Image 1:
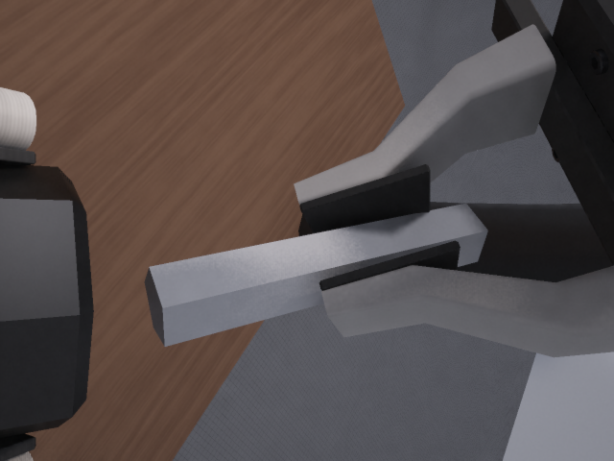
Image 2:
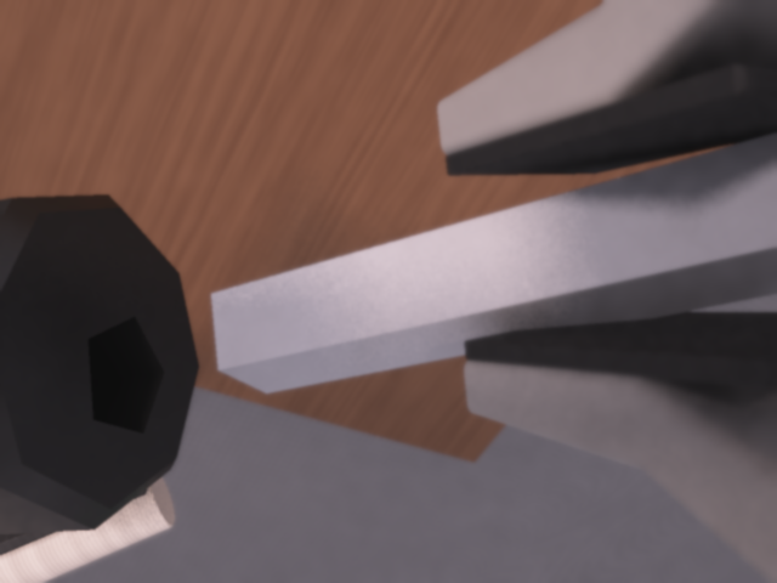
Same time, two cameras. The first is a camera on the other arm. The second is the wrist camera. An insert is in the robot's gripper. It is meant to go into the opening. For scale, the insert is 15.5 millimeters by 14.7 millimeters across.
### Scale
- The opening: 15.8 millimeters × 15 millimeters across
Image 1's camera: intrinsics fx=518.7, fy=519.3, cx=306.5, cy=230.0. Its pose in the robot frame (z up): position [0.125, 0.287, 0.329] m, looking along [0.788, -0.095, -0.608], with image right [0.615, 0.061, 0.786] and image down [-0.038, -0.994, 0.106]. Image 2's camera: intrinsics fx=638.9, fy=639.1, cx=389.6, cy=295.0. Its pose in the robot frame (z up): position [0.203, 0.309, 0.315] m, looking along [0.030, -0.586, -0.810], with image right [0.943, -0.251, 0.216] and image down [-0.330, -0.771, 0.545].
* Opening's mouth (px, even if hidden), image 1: x=72, y=319
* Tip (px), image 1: x=154, y=306
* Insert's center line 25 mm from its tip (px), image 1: x=271, y=278
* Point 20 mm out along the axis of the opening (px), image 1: x=187, y=309
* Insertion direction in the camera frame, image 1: [-0.84, 0.00, -0.54]
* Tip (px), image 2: x=248, y=335
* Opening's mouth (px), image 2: x=126, y=375
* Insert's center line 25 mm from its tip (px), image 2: x=420, y=293
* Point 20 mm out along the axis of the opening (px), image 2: x=266, y=359
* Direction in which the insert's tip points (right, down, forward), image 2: [-0.89, 0.22, 0.40]
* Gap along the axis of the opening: 15.5 mm
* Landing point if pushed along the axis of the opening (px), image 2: x=146, y=347
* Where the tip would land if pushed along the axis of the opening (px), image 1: x=67, y=313
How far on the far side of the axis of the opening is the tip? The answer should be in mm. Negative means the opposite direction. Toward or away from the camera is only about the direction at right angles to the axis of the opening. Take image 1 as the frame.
5.7
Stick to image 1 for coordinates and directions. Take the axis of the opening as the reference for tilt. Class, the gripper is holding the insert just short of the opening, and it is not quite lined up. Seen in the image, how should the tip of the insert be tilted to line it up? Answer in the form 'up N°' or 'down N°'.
up 9°
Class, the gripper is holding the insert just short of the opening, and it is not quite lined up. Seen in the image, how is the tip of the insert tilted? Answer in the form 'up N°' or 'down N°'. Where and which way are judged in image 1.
down 9°
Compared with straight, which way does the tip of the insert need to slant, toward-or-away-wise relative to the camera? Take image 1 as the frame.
Toward the camera
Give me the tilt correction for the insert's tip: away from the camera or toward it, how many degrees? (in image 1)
Toward the camera, 7°
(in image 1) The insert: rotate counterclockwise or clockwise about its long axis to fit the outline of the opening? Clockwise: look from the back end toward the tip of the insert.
Counterclockwise
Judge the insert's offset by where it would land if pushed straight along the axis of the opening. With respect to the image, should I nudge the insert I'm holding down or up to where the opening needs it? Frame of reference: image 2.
down
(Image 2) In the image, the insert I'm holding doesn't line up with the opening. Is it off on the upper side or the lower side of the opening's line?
upper
